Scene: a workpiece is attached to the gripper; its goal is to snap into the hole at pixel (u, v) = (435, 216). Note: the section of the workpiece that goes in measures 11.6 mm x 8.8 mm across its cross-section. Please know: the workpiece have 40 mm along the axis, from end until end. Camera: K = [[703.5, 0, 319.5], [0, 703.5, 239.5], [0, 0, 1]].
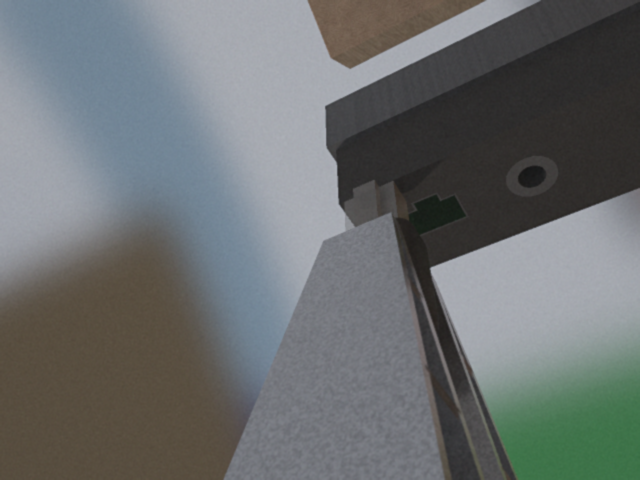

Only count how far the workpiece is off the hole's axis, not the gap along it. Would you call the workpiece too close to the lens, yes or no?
Yes
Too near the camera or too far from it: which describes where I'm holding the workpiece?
Too near the camera.
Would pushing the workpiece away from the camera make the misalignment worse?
No
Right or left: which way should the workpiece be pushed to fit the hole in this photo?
It should be pushed to the right.
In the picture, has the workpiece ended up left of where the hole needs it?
Yes
